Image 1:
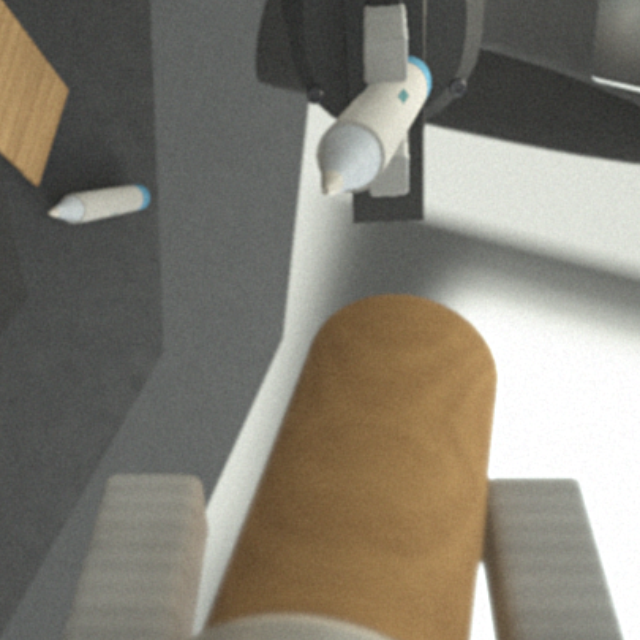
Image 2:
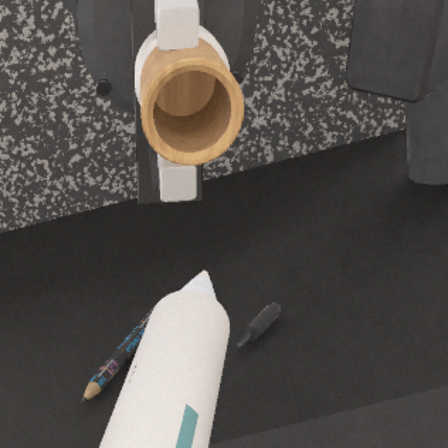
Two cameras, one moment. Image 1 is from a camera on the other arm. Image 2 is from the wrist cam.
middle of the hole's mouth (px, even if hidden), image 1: (401, 375)
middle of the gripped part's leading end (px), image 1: (325, 191)
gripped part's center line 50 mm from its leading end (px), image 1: (374, 125)
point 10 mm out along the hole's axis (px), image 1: (413, 327)
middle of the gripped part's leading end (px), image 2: (204, 274)
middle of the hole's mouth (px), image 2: (192, 113)
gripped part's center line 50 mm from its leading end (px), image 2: (162, 419)
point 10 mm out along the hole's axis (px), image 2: (195, 123)
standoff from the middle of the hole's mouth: 46.1 mm
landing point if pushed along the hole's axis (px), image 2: (189, 200)
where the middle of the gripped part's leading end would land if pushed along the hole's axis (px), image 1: (246, 362)
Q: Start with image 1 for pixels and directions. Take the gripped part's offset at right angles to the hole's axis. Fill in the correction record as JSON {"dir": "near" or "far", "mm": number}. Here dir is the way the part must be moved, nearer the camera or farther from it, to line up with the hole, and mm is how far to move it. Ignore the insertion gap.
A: {"dir": "near", "mm": 5.9}
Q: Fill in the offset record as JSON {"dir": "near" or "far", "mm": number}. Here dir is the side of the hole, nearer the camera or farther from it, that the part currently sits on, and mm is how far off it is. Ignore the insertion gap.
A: {"dir": "far", "mm": 5.9}
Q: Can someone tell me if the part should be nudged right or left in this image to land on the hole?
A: It should be nudged right.
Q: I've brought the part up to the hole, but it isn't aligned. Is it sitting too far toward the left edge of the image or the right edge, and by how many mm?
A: The left edge, 17.9 mm
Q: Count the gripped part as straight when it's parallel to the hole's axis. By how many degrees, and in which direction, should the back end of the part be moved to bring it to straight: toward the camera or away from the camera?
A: 10°, toward the camera
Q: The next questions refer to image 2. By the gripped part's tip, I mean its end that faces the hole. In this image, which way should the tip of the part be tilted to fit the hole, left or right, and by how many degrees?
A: Left, 10 degrees
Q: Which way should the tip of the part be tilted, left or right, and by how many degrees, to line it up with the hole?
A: Left, 10 degrees
